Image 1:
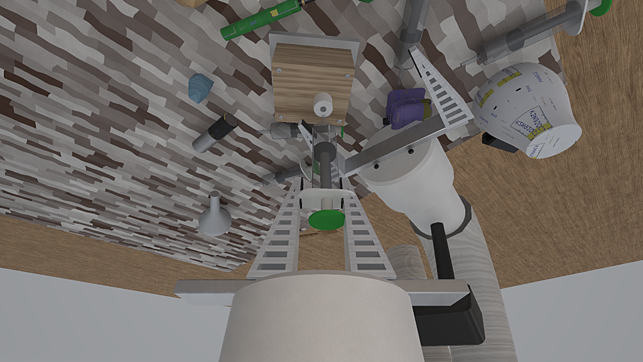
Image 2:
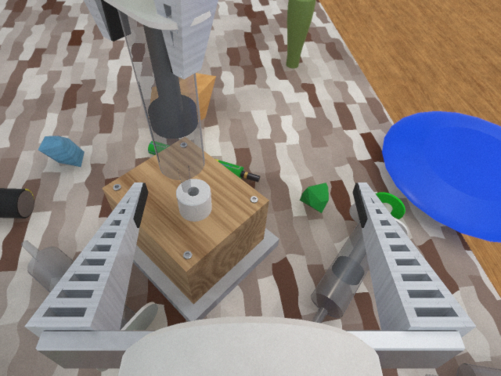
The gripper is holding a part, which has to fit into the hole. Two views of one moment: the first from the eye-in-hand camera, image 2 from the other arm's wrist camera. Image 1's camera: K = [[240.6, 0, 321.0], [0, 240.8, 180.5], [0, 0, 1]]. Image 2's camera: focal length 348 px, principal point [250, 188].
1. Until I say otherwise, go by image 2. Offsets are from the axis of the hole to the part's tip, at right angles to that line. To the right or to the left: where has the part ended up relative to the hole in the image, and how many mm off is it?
To the left, 2.7 mm
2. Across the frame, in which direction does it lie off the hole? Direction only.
left
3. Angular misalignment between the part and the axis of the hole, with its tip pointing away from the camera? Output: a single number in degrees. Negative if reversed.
1.4
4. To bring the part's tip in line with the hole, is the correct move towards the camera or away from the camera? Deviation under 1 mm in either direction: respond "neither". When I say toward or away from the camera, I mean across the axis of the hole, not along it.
Away
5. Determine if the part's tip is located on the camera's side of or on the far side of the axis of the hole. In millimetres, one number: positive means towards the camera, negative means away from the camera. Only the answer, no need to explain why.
2.4
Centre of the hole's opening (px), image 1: [323, 109]
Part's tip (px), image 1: [323, 116]
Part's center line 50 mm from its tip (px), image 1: [325, 159]
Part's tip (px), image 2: [187, 189]
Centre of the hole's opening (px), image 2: [193, 191]
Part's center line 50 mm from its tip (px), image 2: [170, 99]
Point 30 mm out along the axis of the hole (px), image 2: [187, 144]
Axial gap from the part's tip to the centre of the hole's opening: 5.0 mm
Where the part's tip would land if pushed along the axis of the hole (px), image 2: [188, 196]
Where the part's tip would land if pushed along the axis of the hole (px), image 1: [323, 113]
